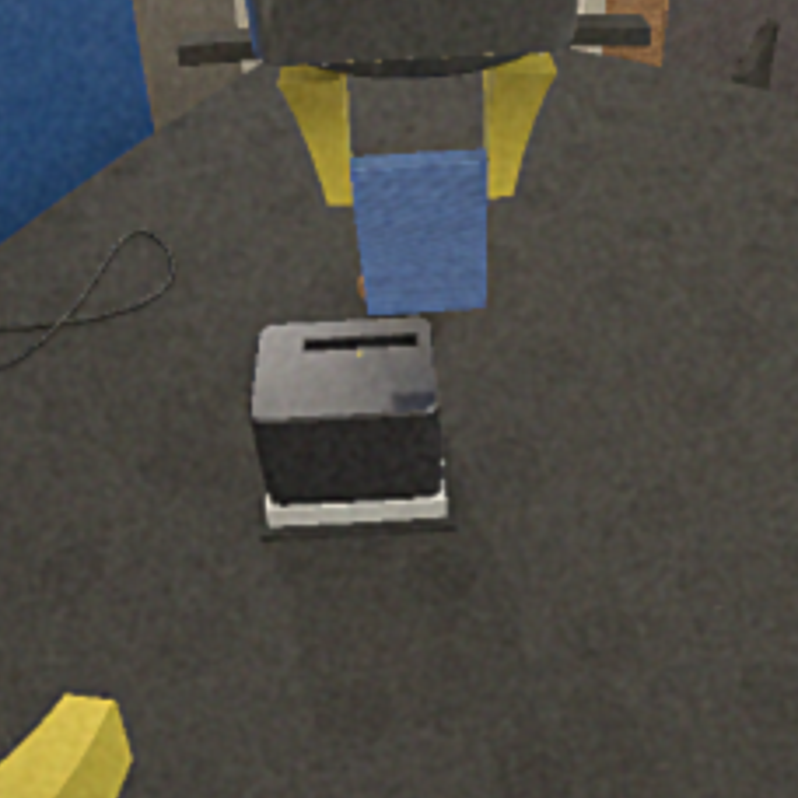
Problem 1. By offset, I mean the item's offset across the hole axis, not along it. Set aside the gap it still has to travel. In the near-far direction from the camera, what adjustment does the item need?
Move it farther from the camera.

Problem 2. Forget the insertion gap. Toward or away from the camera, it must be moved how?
Away from the camera

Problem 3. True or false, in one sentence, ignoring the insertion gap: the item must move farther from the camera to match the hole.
True, it must move farther from the camera.

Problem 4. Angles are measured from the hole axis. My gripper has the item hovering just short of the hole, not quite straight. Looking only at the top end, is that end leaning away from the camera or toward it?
Toward the camera.

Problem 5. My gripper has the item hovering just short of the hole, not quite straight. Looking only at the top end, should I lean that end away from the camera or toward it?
Away from the camera.

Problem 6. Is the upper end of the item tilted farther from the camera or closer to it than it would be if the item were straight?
closer

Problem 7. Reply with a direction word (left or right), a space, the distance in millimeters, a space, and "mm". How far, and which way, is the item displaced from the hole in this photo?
right 23.1 mm

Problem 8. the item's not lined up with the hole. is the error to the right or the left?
to the right

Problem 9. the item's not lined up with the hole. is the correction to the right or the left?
to the left
